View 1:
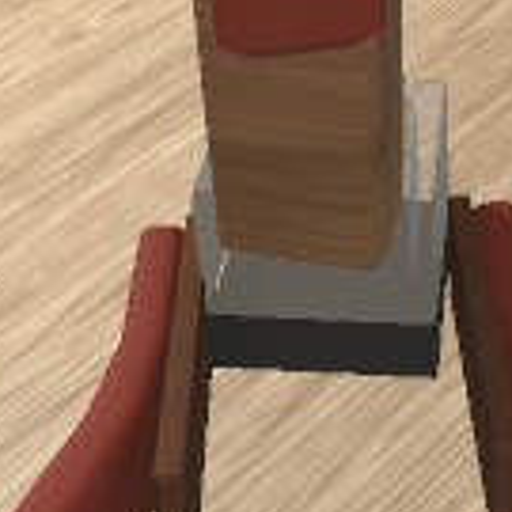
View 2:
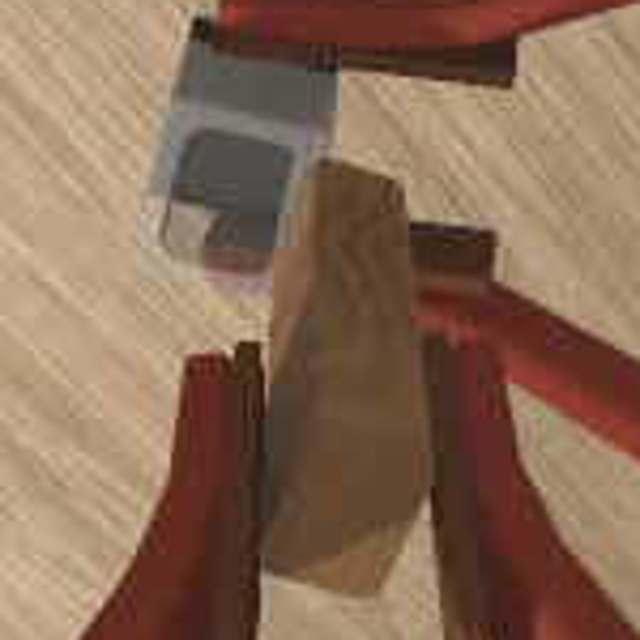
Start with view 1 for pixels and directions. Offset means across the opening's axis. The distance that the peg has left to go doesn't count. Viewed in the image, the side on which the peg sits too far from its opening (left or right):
Left

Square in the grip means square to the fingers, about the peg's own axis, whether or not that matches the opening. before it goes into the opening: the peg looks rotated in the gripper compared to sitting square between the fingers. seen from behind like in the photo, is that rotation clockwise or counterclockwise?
clockwise

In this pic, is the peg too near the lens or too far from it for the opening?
Too near

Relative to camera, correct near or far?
Far

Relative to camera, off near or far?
Near

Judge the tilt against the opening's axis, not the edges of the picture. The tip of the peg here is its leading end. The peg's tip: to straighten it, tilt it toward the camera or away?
Toward, by 3°.

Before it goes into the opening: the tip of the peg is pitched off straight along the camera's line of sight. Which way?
Away from the lens

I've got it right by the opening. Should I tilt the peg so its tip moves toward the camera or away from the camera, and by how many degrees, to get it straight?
Tip toward the camera, 3°

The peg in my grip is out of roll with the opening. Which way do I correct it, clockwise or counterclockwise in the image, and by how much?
Counterclockwise, by 6°.

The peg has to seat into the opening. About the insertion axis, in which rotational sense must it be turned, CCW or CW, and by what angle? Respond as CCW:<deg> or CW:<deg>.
CCW:6
